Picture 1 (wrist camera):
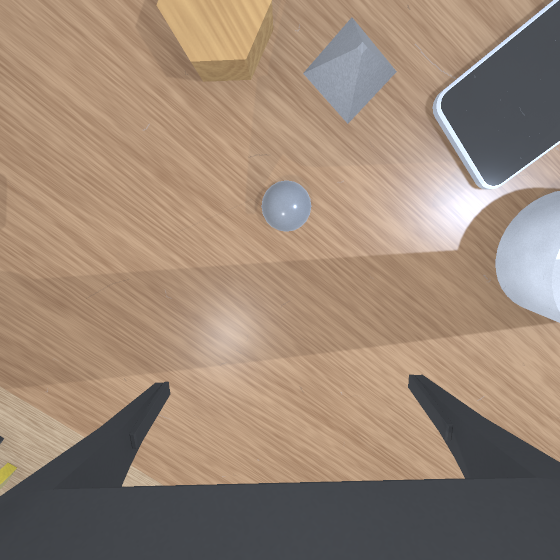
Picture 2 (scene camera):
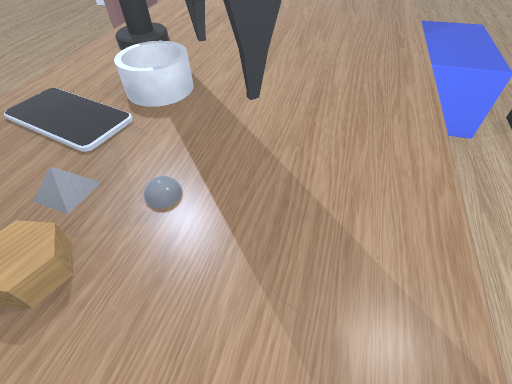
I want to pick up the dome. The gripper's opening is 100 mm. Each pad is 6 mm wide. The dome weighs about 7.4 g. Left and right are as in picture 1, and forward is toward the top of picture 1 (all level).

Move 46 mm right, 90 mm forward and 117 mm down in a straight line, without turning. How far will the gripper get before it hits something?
About 130 mm
